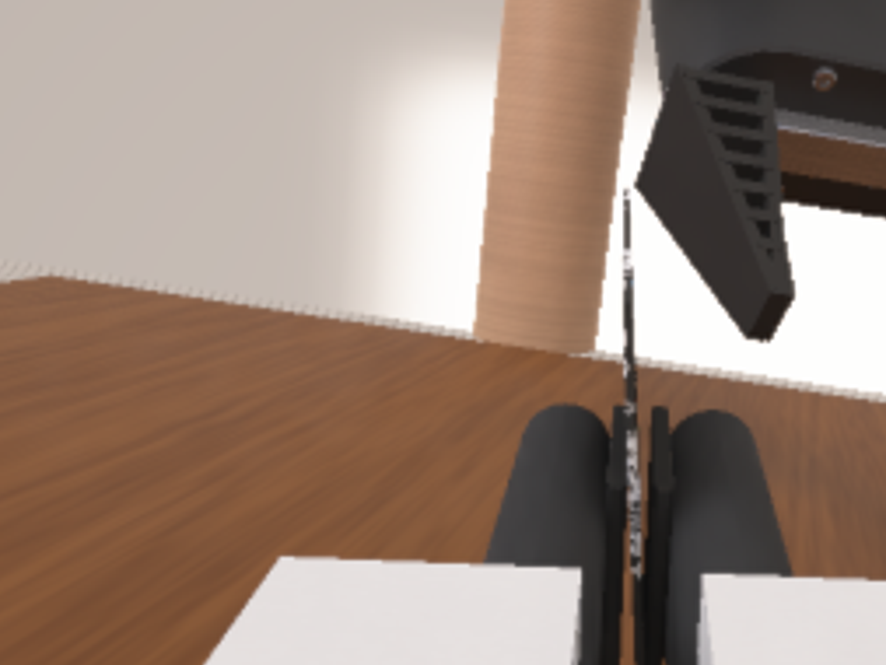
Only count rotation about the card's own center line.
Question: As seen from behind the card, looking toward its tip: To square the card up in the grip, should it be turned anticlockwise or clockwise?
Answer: clockwise
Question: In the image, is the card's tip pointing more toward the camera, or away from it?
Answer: away
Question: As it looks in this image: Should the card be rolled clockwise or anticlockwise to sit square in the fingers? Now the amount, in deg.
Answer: 4° clockwise
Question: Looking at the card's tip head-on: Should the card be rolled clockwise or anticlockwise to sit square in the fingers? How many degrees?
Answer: 4° anticlockwise
